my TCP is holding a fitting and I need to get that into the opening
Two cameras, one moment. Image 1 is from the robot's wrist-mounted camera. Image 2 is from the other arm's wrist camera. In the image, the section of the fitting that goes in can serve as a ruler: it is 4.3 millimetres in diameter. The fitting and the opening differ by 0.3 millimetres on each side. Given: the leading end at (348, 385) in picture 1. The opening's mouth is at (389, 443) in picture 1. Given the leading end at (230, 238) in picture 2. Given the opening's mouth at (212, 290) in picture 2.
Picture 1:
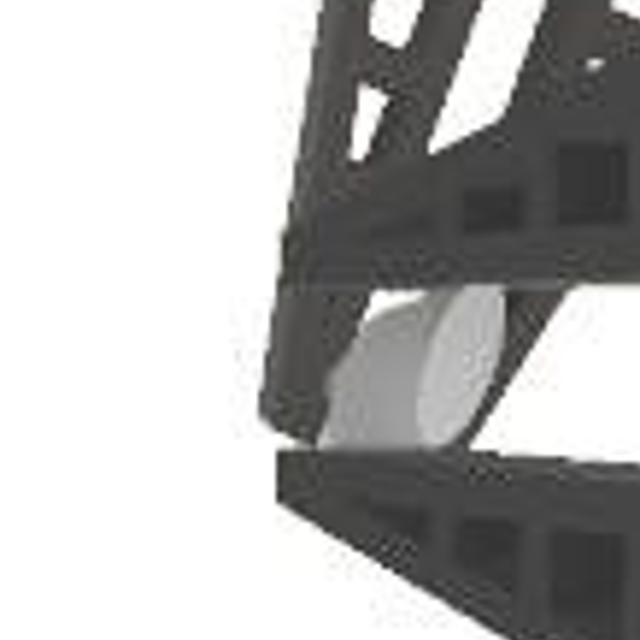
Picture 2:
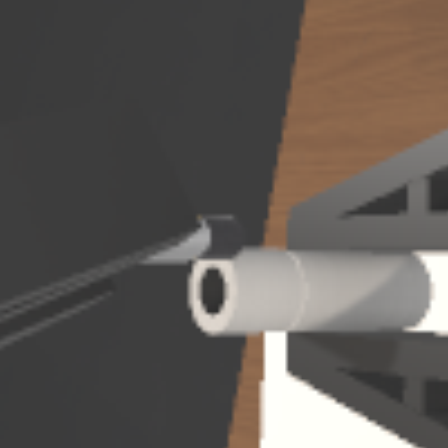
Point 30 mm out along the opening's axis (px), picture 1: (478, 450)
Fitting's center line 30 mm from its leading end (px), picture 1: (437, 365)
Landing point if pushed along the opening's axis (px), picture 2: (232, 238)
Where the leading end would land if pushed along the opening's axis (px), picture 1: (348, 385)
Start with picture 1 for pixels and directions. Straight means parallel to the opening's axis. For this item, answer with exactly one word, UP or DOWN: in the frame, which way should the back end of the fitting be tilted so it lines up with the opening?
DOWN
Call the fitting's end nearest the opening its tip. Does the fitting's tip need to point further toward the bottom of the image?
No
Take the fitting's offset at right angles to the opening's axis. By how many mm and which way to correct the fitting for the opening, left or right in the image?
3.7 mm right
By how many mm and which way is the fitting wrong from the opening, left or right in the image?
3.7 mm left
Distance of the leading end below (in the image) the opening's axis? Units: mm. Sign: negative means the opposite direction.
-5.0
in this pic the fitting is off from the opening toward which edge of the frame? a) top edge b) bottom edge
a
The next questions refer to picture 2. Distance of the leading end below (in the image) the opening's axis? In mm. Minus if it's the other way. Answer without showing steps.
-5.2
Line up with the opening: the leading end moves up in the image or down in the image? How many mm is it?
Down, 5.2 mm
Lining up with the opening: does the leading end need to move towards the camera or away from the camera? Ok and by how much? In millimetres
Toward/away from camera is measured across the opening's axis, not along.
Away, 3.4 mm
